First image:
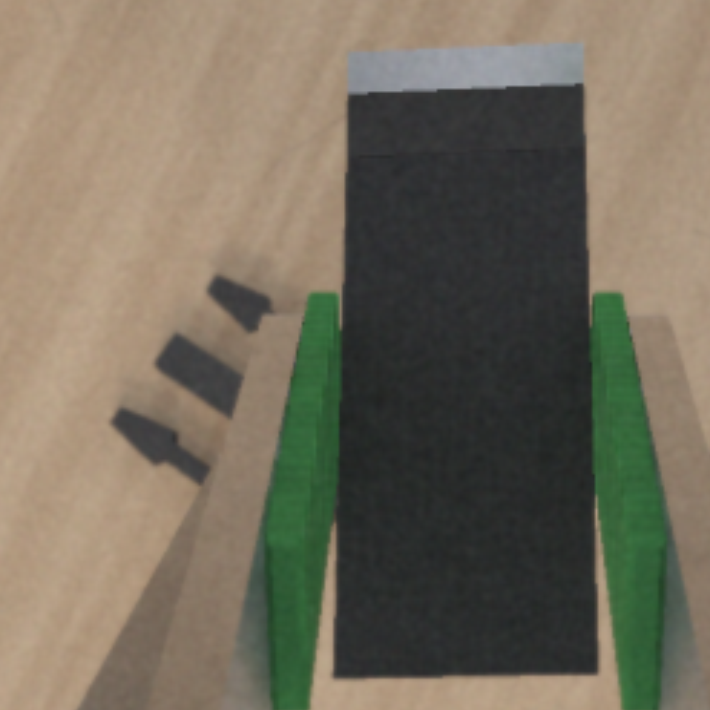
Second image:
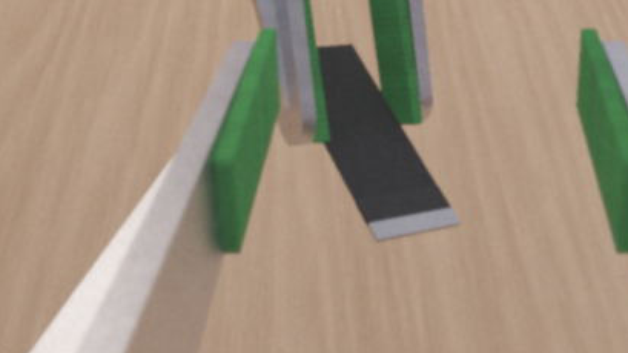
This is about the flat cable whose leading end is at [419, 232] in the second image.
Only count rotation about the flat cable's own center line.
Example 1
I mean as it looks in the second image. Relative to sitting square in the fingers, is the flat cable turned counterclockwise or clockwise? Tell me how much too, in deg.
clockwise, 4.9 deg
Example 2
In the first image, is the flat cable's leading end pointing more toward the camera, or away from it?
away
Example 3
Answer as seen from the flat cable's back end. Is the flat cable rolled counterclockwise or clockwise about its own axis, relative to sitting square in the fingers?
counterclockwise
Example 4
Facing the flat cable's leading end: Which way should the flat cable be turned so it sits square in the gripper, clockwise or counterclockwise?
counterclockwise
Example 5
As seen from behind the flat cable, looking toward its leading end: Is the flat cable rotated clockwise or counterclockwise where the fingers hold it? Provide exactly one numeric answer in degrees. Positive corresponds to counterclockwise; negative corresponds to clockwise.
4.9
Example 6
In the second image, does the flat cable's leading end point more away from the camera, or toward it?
toward
